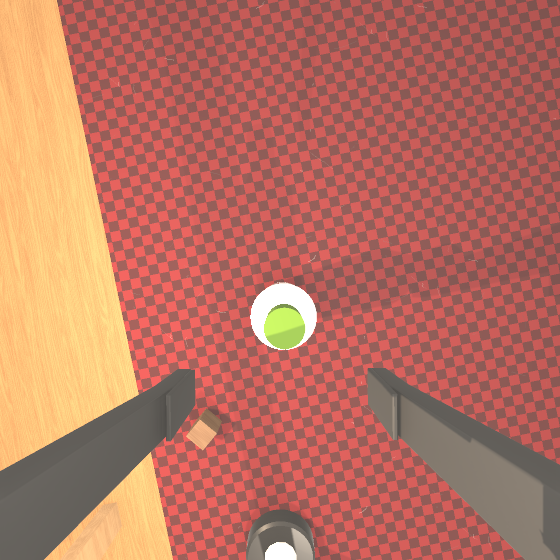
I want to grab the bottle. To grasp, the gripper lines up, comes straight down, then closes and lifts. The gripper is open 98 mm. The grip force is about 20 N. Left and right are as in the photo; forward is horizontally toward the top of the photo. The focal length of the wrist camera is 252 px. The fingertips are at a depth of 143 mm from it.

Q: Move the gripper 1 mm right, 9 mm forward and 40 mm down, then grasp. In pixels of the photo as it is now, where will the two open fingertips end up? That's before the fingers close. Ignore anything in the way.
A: (215, 350) and (350, 349)

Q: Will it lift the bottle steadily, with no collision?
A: No.
